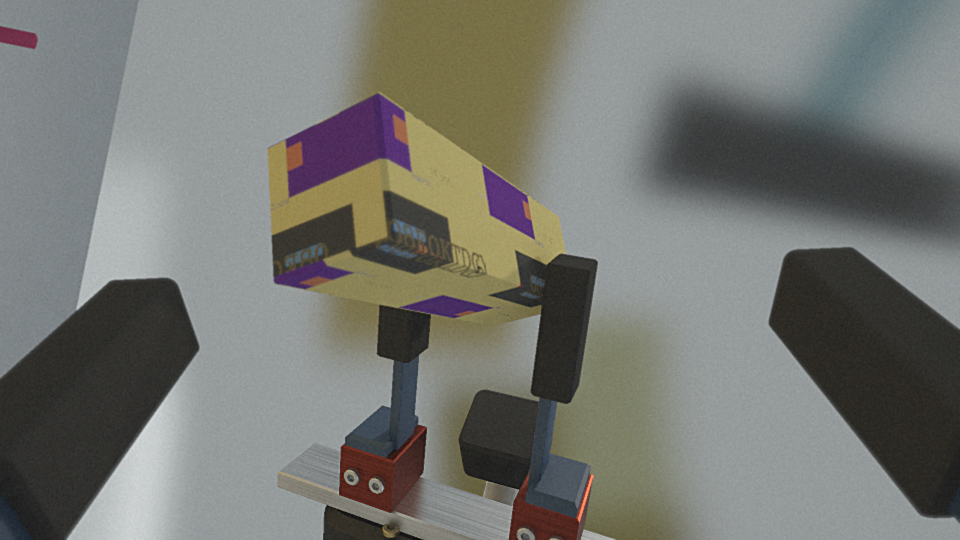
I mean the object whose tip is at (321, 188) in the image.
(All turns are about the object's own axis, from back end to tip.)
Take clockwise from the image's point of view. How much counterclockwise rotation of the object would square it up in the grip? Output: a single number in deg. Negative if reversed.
-23
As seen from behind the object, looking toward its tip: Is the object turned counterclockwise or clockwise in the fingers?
Clockwise
